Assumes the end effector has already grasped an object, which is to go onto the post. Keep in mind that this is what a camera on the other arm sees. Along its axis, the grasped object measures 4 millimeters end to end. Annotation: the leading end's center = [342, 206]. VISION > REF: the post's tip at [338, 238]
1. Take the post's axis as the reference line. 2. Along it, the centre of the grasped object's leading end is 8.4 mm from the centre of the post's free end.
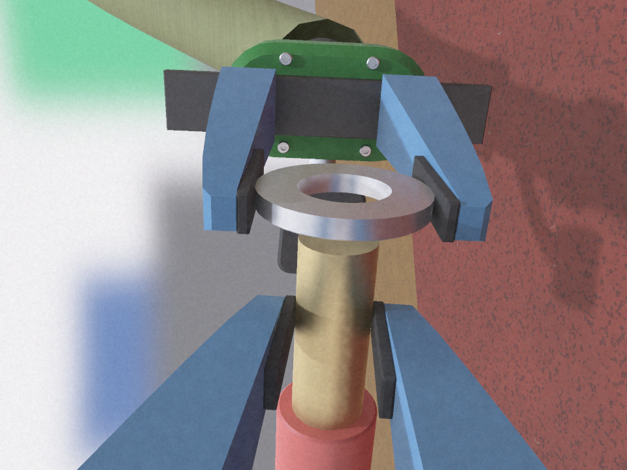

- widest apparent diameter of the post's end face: 81 px
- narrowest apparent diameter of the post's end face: 32 px
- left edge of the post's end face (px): [298, 235]
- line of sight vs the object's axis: 70.4°
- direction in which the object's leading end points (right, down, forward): [-0.05, 0.92, 0.38]
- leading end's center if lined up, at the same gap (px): [341, 201]
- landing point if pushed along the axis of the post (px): [340, 243]
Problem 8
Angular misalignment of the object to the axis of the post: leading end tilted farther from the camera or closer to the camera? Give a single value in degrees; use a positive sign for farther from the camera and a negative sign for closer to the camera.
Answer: -0.1
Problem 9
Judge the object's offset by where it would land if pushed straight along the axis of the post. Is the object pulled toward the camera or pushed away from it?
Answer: pulled
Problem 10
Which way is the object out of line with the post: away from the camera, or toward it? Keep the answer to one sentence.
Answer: It is out of line toward the camera.
